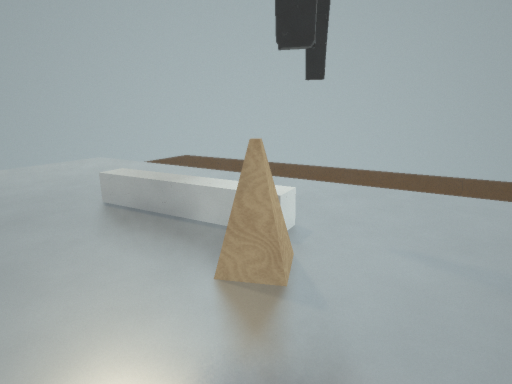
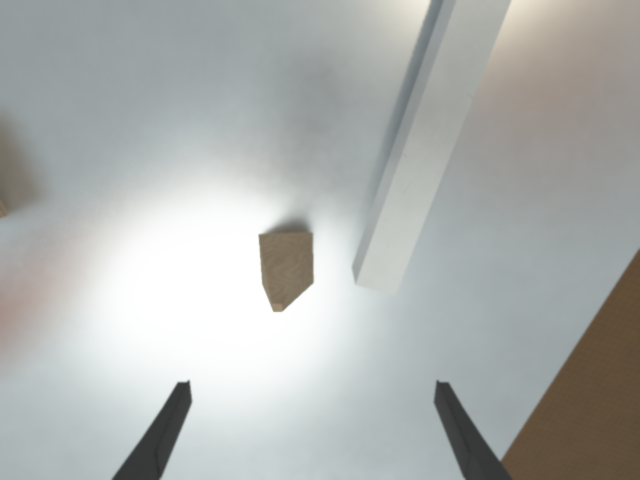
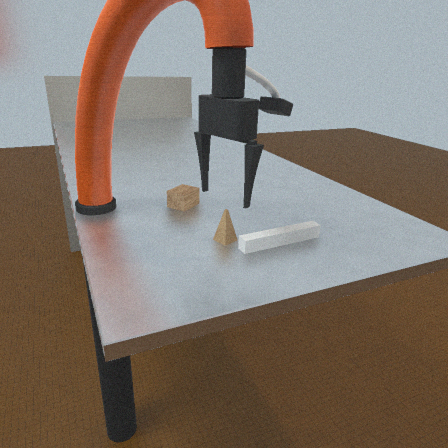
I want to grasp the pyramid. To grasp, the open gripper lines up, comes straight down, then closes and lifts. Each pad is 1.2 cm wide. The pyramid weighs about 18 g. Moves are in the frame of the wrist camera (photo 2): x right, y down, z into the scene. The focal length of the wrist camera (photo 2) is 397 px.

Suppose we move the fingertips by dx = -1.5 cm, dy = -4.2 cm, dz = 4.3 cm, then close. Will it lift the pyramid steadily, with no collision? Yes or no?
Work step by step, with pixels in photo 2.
Open fingertips: (188, 281) and (383, 282)
Their height above the table: 4.2 cm
Way in: clear.
The fingers overlap it by 2.3 cm from their tips.
Width at the pads: 1.4 cm
Once gripped, the pads press on it about 15° from head-on.
Weight: about 18 g
Center of mass: (284, 270), 0.3 cm horizontally from the middle of where it's gripped
The pads can hold that.
Answer: Yes

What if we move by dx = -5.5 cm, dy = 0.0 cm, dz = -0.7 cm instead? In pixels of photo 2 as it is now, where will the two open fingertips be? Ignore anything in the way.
(52, 396) and (306, 397)

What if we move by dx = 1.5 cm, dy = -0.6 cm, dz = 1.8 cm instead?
(235, 363) and (456, 363)

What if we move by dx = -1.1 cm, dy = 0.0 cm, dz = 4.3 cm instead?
(197, 360) and (391, 360)

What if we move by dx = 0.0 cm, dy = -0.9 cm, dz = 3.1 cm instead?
(211, 349) and (417, 349)

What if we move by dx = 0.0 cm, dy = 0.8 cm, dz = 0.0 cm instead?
(191, 410) and (434, 410)

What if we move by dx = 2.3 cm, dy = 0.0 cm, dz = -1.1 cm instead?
(240, 401) and (499, 401)
